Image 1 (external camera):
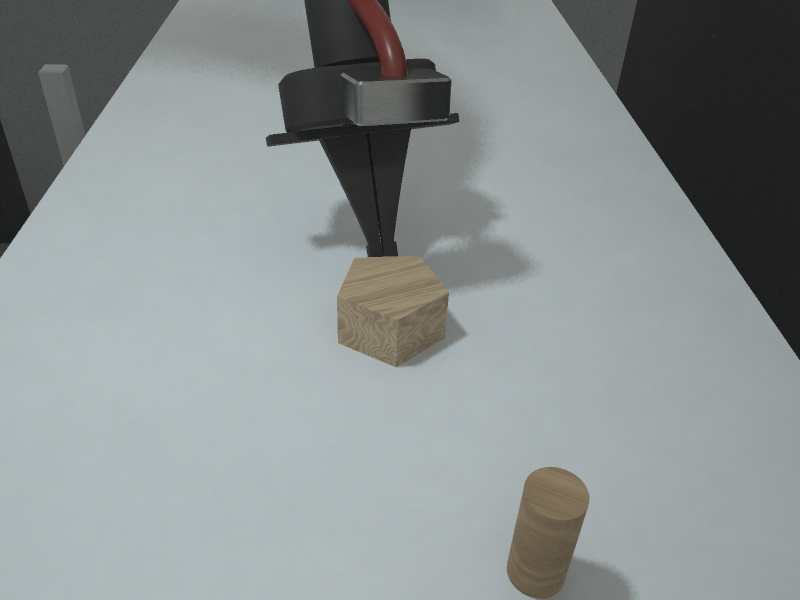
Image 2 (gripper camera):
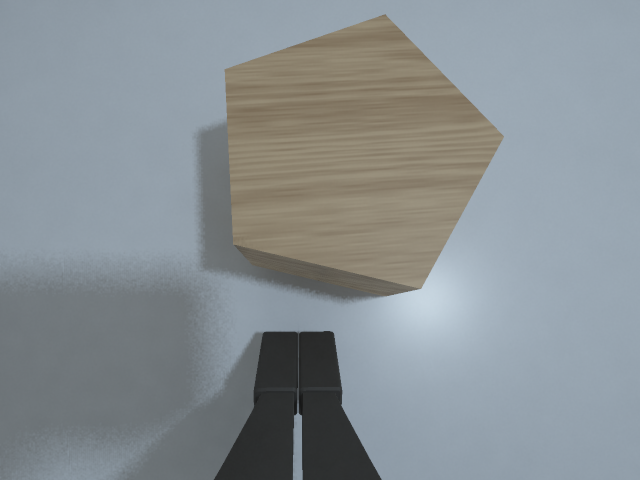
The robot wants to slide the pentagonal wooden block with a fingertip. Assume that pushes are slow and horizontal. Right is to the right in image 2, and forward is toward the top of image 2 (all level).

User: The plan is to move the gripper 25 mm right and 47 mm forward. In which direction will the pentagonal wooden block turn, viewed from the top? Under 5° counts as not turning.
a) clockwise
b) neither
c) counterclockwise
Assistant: c

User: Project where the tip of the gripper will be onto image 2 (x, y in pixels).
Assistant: [383, 180]

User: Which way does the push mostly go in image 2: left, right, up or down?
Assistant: up

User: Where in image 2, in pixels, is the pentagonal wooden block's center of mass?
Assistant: [345, 173]

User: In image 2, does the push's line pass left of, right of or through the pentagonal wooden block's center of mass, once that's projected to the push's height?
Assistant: Right of it

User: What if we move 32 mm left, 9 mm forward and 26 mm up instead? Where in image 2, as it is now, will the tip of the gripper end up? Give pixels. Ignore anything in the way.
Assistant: [144, 308]

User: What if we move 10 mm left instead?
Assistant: [261, 342]
